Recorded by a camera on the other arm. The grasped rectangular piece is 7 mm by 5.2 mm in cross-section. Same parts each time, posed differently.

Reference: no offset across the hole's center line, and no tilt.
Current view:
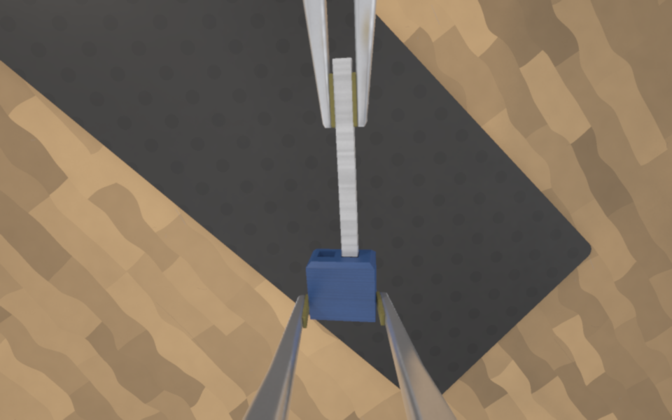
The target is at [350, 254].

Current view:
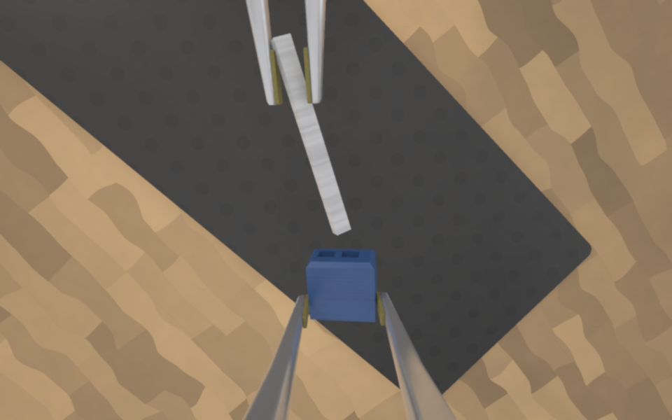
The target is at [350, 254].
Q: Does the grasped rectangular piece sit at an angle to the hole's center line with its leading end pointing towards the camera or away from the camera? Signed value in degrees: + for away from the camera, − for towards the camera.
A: -2.4
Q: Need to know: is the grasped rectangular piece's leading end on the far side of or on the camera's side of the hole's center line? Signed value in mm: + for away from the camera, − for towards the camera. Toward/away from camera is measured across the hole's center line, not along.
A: 0.1
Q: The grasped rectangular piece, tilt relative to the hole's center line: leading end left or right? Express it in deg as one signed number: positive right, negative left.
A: 14.1
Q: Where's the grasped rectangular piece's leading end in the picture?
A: [342, 231]
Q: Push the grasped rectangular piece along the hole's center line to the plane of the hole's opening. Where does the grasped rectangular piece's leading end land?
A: [343, 254]

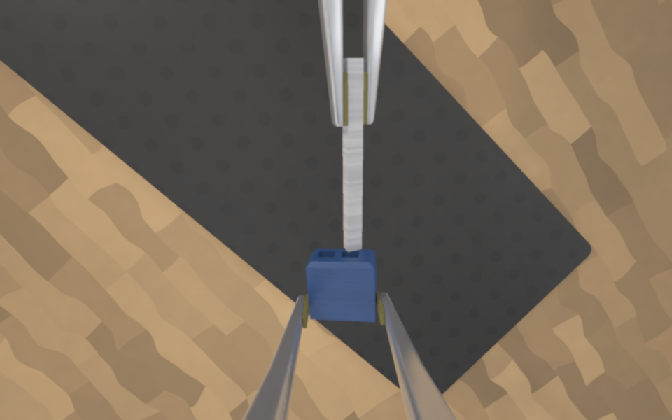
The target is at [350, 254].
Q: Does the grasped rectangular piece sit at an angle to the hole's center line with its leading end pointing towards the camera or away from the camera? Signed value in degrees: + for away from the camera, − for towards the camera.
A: 0.9
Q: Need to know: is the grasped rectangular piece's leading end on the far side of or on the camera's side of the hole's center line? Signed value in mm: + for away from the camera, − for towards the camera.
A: 5.6
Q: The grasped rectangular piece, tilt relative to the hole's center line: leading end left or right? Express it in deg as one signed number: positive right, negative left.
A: -1.9
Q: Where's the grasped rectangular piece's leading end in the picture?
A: [352, 248]
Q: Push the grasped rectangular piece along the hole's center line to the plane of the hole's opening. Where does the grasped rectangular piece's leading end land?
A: [352, 249]
